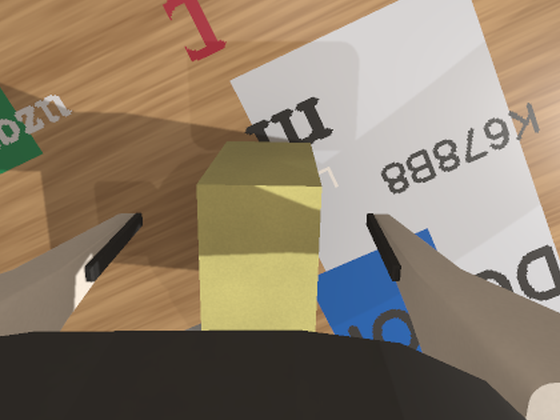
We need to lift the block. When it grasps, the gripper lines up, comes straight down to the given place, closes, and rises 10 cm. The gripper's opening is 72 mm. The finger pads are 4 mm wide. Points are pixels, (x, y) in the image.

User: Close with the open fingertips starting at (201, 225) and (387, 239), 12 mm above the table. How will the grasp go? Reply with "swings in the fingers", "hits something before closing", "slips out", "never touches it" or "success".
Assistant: success
